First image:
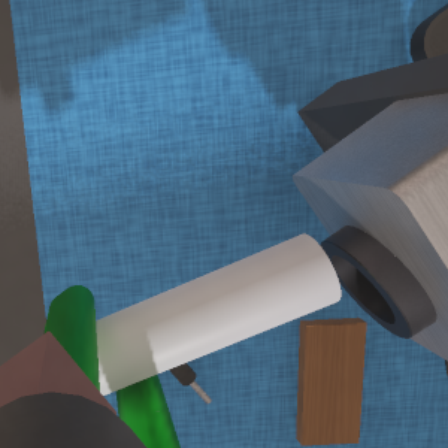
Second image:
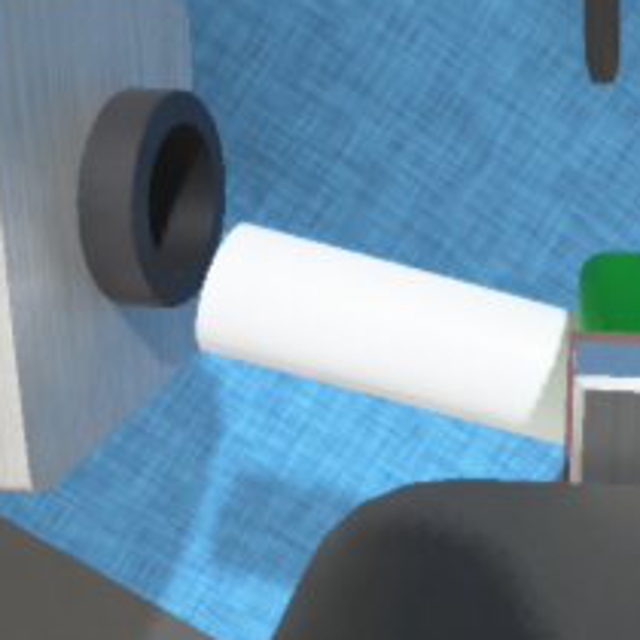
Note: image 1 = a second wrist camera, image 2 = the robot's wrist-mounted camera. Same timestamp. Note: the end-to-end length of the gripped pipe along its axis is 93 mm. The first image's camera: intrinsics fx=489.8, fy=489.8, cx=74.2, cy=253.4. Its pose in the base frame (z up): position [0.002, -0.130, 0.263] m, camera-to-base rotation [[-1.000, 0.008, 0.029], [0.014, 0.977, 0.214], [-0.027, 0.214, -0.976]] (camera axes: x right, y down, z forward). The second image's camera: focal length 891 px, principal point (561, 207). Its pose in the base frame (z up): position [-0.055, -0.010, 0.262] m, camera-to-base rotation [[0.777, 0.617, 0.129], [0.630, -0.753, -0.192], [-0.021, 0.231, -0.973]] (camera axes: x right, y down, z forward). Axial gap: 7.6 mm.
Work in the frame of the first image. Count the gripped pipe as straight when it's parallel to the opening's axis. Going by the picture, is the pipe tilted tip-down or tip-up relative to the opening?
tip-down
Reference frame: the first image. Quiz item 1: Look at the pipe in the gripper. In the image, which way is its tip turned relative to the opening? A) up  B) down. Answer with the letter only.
B
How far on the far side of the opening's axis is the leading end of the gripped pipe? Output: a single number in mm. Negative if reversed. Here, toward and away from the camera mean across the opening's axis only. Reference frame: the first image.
-9
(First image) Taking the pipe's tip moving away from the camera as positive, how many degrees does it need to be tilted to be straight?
-7°
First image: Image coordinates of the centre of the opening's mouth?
(361, 289)
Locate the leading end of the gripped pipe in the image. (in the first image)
(319, 267)
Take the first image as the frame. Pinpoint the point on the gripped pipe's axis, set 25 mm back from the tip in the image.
(245, 297)
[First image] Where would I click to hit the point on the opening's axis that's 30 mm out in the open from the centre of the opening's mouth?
(283, 340)
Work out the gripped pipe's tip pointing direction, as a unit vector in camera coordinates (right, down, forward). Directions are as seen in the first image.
[0.91, -0.40, -0.11]
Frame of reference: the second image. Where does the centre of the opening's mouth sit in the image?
(184, 198)
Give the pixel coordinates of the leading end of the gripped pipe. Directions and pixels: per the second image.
(226, 286)
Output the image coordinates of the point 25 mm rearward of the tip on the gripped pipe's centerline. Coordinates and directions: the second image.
(359, 321)
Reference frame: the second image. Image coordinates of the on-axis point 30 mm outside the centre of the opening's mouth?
(349, 205)
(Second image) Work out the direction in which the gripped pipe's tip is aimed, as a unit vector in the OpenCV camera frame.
[-0.96, -0.27, -0.04]
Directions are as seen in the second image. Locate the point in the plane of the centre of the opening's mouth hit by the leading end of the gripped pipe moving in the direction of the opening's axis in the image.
(185, 284)
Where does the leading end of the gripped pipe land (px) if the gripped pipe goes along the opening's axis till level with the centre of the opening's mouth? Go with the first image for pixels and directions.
(339, 253)
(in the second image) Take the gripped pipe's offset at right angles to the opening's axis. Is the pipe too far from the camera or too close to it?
Too far from the camera, by 3 mm.
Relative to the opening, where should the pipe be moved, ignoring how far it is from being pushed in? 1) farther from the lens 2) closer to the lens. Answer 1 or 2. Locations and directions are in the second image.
2
